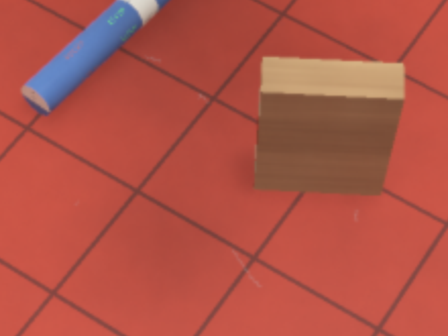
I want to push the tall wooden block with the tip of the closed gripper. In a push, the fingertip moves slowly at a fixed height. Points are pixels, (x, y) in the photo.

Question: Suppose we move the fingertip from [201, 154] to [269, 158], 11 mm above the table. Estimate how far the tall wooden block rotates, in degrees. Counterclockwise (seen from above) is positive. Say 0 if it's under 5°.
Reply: 0
